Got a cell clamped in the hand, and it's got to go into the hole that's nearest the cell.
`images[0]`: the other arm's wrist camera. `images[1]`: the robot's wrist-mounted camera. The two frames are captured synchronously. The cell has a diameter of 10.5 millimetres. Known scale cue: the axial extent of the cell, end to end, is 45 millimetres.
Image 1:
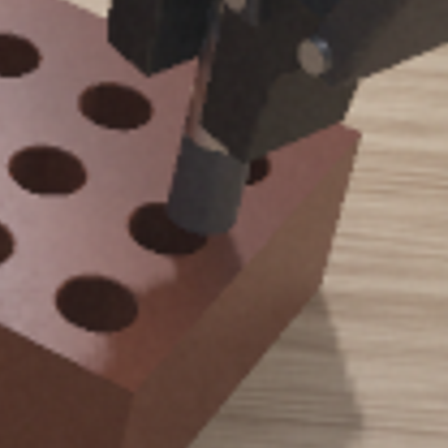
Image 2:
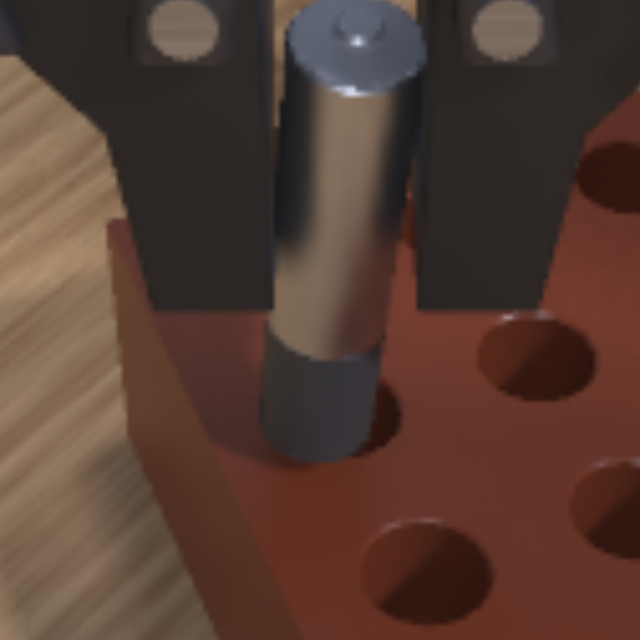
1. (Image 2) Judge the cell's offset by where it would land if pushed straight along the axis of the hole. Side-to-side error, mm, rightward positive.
-2.3 mm
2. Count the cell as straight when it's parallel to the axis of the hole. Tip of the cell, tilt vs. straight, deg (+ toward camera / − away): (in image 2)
-5°
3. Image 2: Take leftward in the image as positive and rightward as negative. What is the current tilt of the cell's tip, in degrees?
3°
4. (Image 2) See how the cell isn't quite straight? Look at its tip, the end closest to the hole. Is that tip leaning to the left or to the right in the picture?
Left
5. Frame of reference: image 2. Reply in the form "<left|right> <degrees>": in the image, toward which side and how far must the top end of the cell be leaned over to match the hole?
left 3
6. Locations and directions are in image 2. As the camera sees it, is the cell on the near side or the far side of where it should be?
the near side
